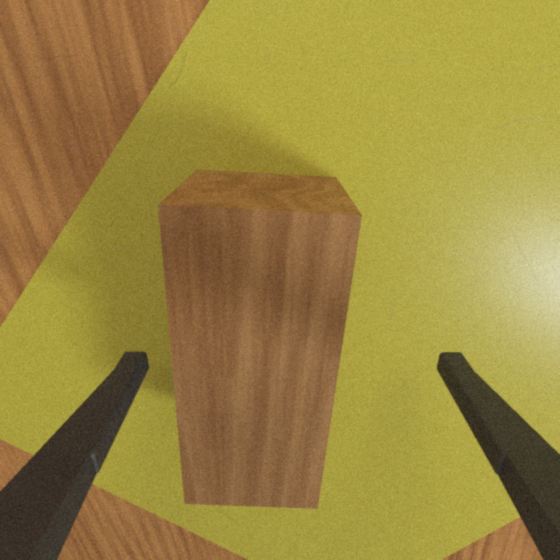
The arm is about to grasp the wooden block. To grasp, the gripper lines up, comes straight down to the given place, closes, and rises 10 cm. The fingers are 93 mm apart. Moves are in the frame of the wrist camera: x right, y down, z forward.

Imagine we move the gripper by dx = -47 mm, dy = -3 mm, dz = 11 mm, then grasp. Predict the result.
A finger hits the wooden block on the way in.
